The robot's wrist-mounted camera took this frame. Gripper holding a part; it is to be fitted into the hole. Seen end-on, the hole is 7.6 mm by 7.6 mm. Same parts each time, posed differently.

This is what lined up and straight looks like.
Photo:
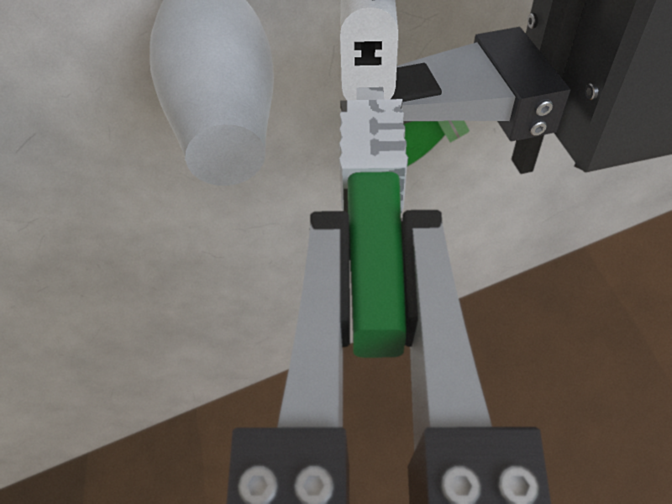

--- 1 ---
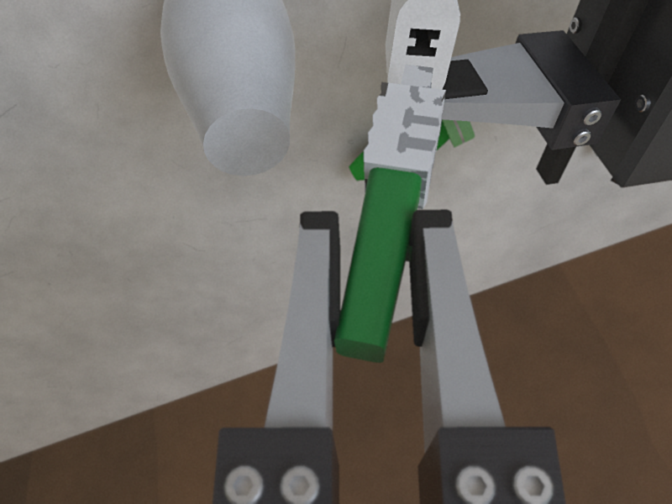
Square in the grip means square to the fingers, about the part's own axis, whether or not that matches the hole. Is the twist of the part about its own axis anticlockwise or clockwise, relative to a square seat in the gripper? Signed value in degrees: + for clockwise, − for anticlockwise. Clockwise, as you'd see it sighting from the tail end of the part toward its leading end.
-1
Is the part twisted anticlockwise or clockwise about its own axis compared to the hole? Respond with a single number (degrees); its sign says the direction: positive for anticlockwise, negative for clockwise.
5
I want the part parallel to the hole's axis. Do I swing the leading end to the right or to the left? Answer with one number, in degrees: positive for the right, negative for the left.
-14
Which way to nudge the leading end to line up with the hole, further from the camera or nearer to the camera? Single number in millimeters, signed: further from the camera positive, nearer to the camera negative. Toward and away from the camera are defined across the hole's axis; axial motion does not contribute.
-1.3
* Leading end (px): (418, 75)
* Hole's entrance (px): (423, 42)
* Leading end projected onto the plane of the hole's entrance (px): (415, 48)
